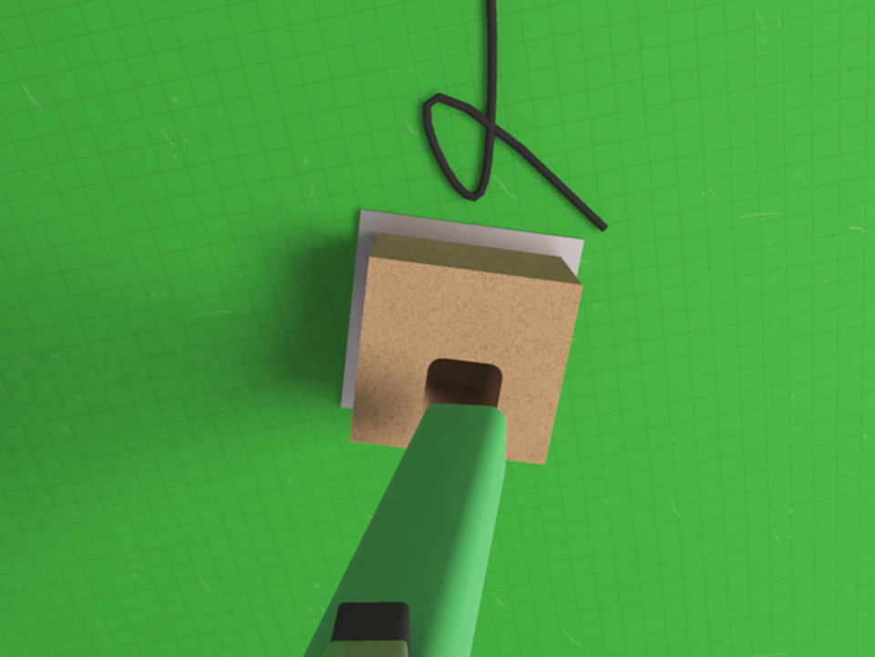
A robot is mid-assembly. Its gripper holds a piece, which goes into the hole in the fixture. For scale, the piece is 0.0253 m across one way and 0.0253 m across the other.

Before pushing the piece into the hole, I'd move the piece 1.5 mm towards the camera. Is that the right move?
Not yet. Tilt the piece's tail end 11 deg right and 3 deg away from the camera, pivoting on its leading end. Turn it 9 deg clockwise, as seen from its tail end. Then make that move, and slide it straight in.
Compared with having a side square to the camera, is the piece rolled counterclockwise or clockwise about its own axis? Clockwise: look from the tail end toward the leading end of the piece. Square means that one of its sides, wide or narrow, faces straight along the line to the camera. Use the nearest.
Counterclockwise
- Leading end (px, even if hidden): [465, 440]
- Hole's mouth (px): [461, 395]
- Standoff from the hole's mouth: 30.3 mm
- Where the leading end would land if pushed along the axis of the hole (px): [461, 399]
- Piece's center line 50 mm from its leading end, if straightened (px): [474, 540]
